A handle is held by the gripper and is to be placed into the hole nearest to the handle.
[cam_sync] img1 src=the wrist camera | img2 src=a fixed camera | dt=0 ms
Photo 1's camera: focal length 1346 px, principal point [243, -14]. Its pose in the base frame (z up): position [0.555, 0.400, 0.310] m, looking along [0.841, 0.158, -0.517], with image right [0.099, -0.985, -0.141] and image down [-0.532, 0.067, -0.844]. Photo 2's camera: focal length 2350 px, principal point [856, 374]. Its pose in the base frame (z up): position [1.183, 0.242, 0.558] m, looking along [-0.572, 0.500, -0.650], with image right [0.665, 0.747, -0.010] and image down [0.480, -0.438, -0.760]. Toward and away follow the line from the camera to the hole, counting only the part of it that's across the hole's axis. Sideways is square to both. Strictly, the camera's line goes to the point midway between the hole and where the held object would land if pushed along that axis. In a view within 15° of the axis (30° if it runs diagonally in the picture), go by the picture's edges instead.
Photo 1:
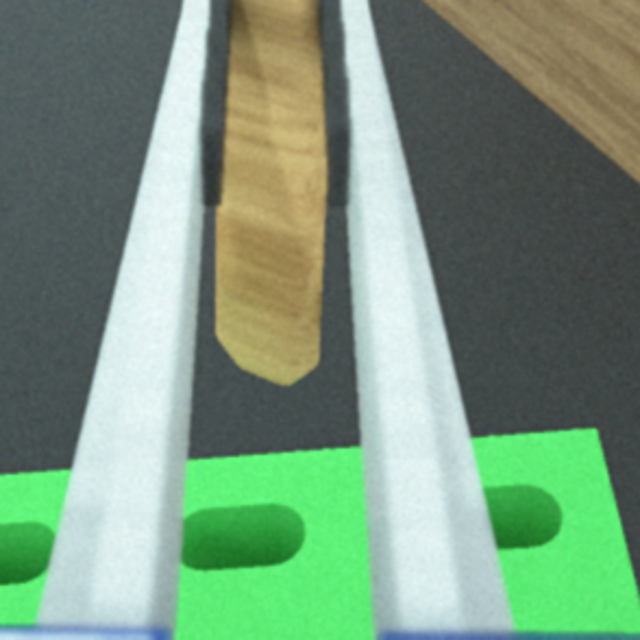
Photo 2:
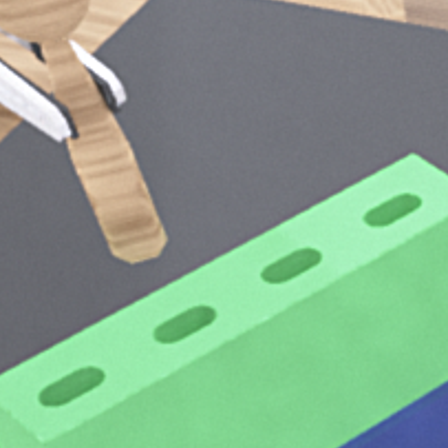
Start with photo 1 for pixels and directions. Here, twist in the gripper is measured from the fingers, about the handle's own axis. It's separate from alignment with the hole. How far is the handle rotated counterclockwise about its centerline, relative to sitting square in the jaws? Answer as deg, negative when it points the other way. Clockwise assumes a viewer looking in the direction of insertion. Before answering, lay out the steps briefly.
Across its leading end, its midline runs from [238, 357] to [295, 380]
Square in the fingers, that would run from [234, 367] to [299, 369]
So it's rolled about 29° clockwise
Answer: -29
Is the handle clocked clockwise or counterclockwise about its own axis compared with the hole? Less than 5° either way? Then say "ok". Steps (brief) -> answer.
Across its leading end, its midline runs from [238, 357] to [295, 380]
Matched to the hole, that would run from [234, 367] to [299, 369]
So it's rolled about 29° clockwise
Answer: Clockwise
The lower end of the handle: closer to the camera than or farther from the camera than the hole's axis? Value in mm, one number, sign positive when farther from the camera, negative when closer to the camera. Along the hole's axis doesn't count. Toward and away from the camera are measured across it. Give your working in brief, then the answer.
Photo 1: leading end at [266, 368], hole at [238, 536]
Photo 2: leading end at [143, 255], hole at [184, 324]
Let g be the gap along the axis, d the offset away from photo 1's camera, and s the offset to the right in photo 1
s ≈ 8.5 mm
In photo 1 it looks 19.2 mm out along the axis: 0.6 g + 0.8 d - 0.03 s = 19.2
In photo 2 it looks 20.4 mm out along the axis: 0.8 g - 0.49 d - 0.36 s = 20.4
Solving: g = 30.3 mm, d = 1.6 mm
Answer: 1.6
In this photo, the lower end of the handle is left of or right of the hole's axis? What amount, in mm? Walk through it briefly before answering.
Leading end at [266, 368], hole at [238, 536]
Gap along the axis ≈ 30.4 mm
Pushed straight in, it lands at [294, 514]
Its miss has a component of 58.8 px right
Scale that way ≈ 6.94 px/mm
Offset = 58.8 / 6.94 = 8.5 mm
Answer: Right, 8.5 mm
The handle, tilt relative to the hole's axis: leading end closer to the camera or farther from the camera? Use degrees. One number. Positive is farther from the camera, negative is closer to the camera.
-3
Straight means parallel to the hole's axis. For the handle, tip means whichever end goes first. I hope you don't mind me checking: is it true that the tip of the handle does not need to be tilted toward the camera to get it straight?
Yes
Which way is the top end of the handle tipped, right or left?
It's tipped right.
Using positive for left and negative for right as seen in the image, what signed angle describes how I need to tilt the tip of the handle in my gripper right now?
-9°
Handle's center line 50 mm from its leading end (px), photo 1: [273, 42]
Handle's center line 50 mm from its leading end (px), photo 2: [86, 119]
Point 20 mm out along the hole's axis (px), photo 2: [170, 267]
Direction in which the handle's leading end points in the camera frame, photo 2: [0.05, 0.64, 0.76]
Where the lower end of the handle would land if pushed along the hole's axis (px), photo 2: [166, 342]
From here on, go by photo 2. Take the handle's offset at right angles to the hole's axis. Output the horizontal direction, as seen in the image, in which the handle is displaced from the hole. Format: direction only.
left
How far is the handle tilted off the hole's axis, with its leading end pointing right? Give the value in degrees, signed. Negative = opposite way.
6
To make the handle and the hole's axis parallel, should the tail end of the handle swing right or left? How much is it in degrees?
Right, 6°
